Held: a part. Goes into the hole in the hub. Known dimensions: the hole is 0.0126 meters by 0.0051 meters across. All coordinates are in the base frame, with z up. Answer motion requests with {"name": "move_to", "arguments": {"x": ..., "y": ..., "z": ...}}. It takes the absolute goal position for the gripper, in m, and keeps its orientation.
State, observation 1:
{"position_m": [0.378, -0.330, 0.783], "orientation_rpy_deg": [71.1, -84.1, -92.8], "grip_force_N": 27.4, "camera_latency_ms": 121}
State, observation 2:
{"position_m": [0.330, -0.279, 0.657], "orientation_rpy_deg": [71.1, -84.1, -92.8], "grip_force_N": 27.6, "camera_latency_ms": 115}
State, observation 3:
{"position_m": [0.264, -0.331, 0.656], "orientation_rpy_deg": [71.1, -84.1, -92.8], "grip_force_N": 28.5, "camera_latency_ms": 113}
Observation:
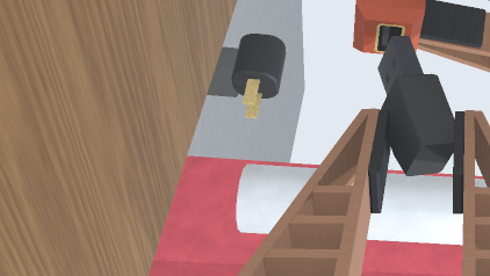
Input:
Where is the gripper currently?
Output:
[0.264, -0.331, 0.656]

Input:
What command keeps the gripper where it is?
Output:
{"name": "move_to", "arguments": {"x": 0.264, "y": -0.331, "z": 0.656}}
